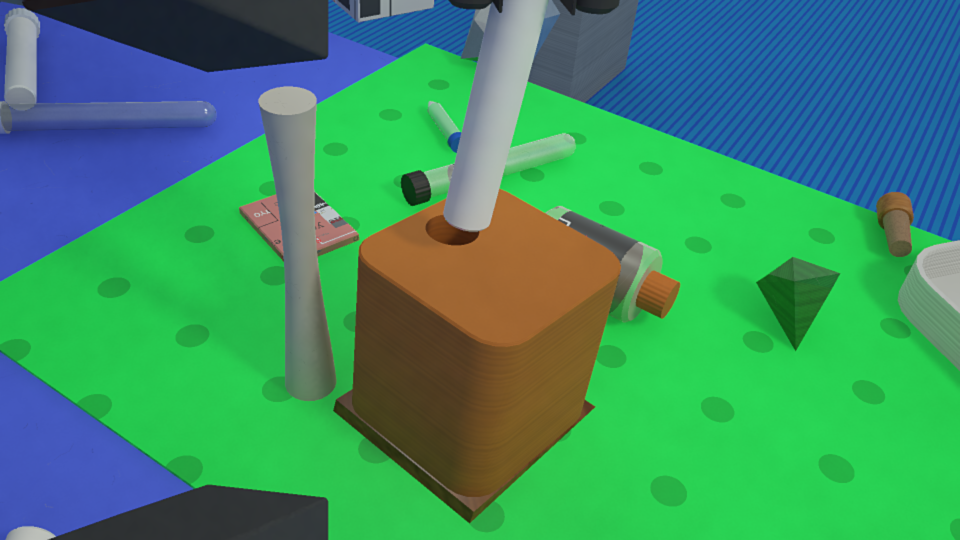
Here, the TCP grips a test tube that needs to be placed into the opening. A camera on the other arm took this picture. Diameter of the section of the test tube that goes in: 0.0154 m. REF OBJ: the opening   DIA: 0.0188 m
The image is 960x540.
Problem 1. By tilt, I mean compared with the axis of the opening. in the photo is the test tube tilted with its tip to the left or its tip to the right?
left

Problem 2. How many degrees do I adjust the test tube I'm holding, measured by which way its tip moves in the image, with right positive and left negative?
5°

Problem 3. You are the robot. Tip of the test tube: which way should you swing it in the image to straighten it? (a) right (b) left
a

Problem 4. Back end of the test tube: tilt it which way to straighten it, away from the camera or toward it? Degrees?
Toward the camera, 5°

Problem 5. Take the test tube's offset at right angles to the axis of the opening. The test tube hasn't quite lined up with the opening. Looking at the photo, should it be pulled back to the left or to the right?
It should be pulled back to the left.

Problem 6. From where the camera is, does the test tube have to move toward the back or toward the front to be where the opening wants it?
back

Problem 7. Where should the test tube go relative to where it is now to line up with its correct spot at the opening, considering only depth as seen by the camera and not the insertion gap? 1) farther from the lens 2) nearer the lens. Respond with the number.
1
